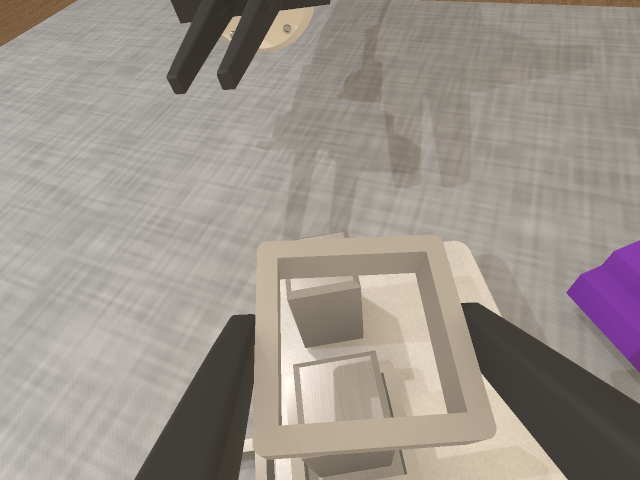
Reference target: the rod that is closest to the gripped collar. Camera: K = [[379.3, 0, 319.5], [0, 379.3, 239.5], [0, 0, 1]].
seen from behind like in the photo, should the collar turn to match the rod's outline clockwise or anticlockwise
anticlockwise
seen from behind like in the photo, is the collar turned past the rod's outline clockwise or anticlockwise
clockwise
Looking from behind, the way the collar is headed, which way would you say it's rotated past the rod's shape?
Clockwise.
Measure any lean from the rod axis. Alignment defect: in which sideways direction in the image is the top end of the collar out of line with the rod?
Right
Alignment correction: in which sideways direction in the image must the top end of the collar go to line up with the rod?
Left
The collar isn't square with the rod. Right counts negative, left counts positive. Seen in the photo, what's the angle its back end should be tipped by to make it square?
7°
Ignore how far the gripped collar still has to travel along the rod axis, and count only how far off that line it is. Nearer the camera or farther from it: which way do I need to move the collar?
Nearer the camera.
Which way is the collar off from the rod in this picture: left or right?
right
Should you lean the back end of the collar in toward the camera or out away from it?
away
